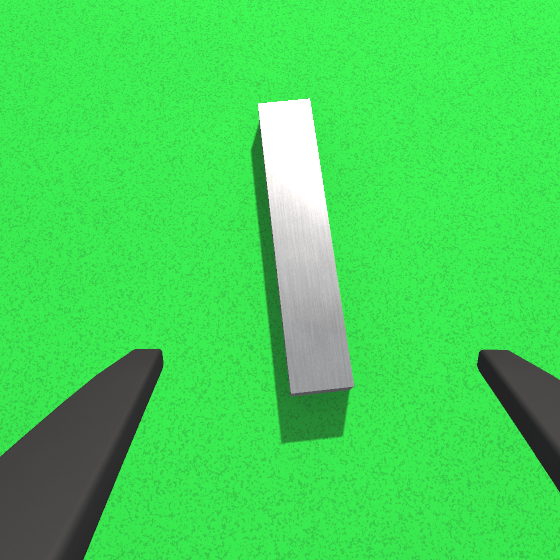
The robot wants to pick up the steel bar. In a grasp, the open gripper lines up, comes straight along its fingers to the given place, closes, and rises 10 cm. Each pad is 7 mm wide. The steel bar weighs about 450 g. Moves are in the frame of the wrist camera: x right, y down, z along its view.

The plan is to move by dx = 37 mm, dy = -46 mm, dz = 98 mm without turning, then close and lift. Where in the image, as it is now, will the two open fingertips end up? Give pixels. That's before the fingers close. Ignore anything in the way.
[289, 228] and [472, 228]

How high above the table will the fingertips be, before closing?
10 mm

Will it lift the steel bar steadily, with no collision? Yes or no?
No
